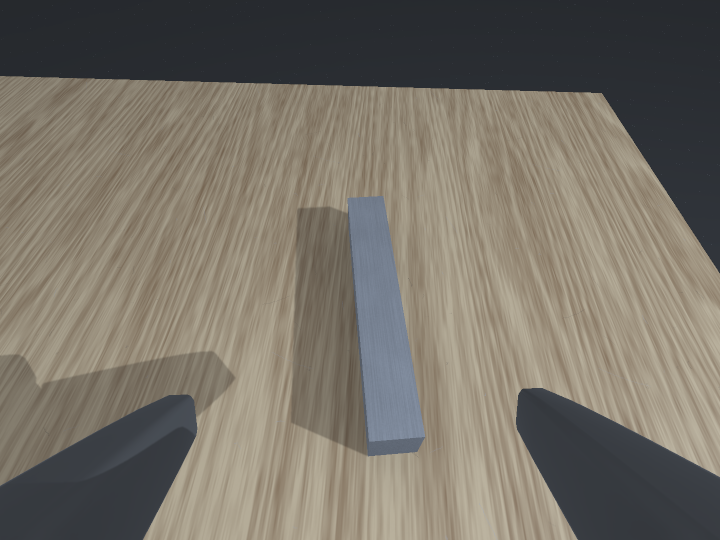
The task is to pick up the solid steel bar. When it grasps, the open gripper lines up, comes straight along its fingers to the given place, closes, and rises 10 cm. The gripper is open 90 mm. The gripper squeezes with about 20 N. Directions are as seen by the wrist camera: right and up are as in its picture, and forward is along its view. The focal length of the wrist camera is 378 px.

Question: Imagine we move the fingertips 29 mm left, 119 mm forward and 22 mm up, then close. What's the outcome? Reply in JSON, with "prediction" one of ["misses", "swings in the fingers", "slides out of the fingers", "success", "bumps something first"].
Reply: {"prediction": "bumps something first"}
